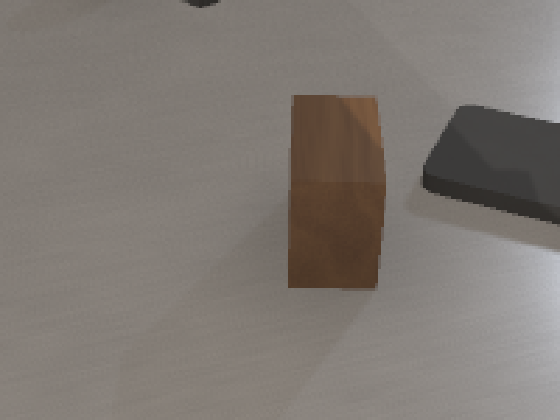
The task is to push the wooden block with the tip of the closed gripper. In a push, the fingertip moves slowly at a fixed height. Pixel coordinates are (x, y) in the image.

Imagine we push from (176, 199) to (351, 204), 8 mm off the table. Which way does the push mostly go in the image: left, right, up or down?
right

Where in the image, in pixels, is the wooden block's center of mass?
(333, 189)

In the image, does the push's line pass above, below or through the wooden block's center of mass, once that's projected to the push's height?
Above it

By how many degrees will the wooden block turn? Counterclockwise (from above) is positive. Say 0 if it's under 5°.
-46
